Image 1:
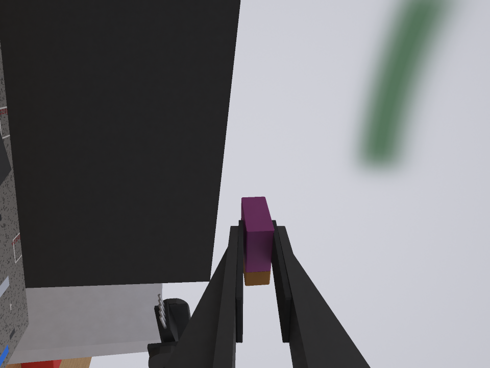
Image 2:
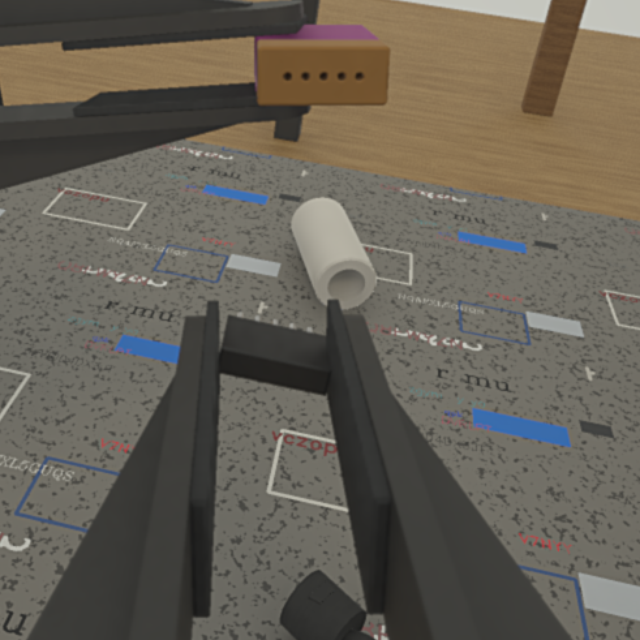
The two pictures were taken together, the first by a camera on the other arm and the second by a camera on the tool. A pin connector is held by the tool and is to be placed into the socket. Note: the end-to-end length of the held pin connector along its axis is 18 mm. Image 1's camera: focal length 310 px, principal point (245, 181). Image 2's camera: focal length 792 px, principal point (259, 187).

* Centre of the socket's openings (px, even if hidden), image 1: (254, 265)
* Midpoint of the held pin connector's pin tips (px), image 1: (159, 305)
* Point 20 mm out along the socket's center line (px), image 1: (252, 302)
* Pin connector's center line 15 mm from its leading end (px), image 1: (171, 332)
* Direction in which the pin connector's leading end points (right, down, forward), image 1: [-0.16, -0.87, -0.47]
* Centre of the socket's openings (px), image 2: (323, 76)
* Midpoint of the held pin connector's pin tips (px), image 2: (274, 322)
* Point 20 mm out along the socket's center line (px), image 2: (342, 109)
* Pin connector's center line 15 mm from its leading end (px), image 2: (273, 361)
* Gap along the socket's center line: 9.2 mm
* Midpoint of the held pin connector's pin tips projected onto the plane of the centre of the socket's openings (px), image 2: (271, 293)
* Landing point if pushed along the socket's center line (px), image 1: (156, 287)
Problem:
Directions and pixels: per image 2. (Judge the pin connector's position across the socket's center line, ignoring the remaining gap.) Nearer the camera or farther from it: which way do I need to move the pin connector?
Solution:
Nearer the camera.
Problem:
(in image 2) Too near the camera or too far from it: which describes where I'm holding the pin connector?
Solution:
Too far from it.
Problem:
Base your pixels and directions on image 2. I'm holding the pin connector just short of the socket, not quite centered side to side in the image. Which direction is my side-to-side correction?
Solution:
Rightward.
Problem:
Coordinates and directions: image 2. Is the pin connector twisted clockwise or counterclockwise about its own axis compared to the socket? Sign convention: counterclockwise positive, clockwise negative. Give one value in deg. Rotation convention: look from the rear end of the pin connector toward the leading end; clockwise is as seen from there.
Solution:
-12
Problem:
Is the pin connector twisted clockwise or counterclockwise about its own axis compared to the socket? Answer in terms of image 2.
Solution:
Clockwise
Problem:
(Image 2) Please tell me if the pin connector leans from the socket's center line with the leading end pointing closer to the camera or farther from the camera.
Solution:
Farther
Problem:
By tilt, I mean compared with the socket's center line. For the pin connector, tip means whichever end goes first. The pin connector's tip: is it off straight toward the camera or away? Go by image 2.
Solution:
Away, by 10°.
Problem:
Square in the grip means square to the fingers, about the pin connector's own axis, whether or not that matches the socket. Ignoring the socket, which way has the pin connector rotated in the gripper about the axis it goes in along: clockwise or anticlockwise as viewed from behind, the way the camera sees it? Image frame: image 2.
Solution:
clockwise
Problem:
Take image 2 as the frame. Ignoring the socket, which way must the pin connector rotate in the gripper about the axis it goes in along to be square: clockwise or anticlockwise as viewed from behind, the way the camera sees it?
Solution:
anticlockwise
